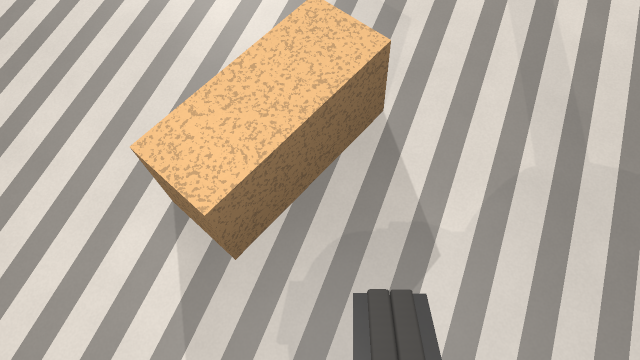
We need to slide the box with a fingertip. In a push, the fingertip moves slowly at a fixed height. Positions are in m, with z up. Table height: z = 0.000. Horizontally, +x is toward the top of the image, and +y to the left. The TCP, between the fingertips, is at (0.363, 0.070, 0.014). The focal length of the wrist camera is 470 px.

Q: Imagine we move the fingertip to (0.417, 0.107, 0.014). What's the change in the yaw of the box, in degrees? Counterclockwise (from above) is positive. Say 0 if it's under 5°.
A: -33

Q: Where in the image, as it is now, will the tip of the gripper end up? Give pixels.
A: (256, 144)

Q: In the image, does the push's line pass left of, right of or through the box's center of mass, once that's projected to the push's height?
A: Left of it

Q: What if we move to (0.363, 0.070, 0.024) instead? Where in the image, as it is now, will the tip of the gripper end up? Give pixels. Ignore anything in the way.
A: (391, 312)
